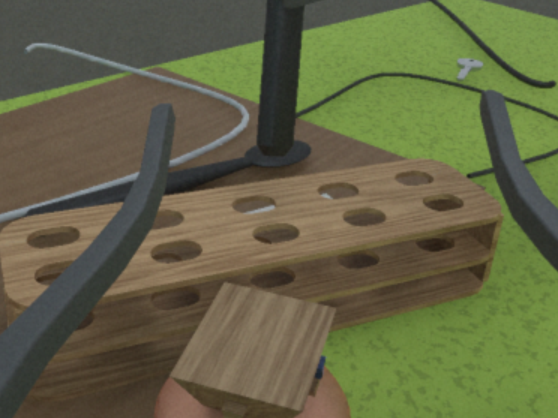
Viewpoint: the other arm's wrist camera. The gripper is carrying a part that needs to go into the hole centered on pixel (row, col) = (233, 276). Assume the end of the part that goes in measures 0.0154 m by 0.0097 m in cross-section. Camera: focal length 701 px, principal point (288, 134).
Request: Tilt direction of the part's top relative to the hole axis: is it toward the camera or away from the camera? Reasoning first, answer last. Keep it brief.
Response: If it were straight, the part would be seen about 63° from end-on
It's seen about 83° from end-on
Its top leans 83 - 63 = 20° away from the camera, so its leading end points toward the camera
Final answer: Away

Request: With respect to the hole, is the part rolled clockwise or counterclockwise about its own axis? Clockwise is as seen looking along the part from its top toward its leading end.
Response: Counterclockwise

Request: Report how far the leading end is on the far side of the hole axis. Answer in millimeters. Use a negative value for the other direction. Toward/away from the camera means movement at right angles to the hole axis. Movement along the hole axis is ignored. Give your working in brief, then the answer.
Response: Leading end at (274, 155), hole at (276, 233)
Gap along the axis ≈ 23.3 mm
Pushed straight in, it lands at (269, 210)
Its miss has a component of 22.5 px away from the camera
Scale that way ≈ 1.44 px/mm
Offset = 22.5 / 1.44 = 15.6 mm
Final answer: 15.6

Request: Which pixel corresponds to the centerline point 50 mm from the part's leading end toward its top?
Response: (284, 17)

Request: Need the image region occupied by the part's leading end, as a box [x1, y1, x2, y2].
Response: [262, 153, 285, 156]

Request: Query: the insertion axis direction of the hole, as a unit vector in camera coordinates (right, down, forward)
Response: [-0.08, 0.90, 0.42]

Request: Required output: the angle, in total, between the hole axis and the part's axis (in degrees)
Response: 20°
